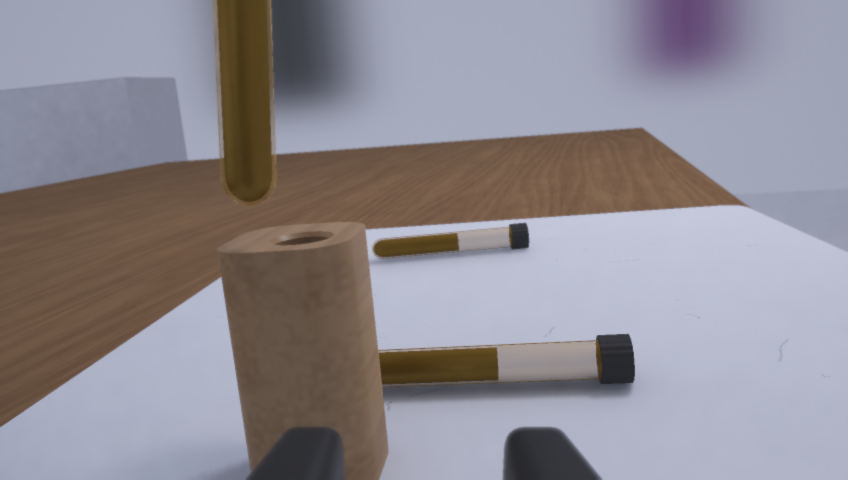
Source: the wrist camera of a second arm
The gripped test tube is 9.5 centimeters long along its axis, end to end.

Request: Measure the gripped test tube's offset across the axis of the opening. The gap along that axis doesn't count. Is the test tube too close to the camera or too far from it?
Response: Too close
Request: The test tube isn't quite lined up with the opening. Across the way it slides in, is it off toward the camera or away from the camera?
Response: toward
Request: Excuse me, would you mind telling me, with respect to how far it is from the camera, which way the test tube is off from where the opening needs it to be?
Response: Too near the camera
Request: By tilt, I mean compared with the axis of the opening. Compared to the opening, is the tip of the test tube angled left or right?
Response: Left.
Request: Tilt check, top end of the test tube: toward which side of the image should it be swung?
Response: Left
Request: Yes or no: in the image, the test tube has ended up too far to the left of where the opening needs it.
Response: Yes
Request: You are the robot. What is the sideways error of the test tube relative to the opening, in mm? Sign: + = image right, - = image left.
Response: -11.1 mm
